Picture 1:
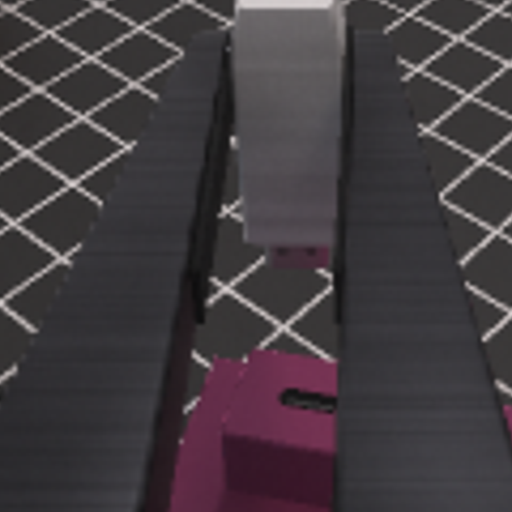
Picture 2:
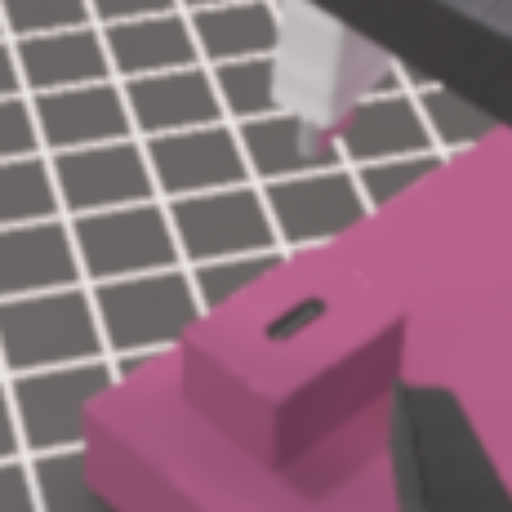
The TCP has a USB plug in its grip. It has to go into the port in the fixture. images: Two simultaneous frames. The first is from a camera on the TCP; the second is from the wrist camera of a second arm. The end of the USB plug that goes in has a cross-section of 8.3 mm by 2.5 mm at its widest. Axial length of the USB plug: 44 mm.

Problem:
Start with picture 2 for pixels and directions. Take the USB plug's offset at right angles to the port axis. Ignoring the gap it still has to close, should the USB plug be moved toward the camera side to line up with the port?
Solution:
No
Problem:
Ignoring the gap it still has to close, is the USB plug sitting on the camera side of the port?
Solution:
Yes
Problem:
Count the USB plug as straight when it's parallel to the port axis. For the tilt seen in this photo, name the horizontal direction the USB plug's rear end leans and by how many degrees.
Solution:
Right, 4°
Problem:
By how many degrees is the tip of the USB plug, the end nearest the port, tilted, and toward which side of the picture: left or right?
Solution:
4° to the left
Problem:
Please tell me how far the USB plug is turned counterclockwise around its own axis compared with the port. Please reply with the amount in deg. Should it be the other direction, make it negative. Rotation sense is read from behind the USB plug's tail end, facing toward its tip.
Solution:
12
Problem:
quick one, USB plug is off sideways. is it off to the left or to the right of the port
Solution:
to the right
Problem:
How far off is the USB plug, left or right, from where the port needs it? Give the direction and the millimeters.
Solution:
2.1 mm right
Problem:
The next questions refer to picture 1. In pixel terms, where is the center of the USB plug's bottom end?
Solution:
[298, 262]
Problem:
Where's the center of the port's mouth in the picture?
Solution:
[309, 400]
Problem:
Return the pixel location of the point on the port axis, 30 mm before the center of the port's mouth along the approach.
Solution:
[302, 239]
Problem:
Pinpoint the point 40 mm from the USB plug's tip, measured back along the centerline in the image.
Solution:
[287, 18]
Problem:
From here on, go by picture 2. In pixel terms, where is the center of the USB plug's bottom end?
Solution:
[324, 136]
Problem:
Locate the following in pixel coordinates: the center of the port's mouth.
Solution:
[295, 318]
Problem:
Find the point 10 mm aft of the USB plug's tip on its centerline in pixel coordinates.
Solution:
[335, 62]
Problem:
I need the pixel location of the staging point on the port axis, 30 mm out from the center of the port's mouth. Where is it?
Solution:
[305, 115]
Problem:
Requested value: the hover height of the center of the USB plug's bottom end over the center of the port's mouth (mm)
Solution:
28.8 mm
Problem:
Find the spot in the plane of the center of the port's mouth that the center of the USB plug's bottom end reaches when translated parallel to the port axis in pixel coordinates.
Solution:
[313, 331]
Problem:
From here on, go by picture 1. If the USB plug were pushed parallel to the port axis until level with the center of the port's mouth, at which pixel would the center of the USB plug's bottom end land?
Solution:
[305, 416]
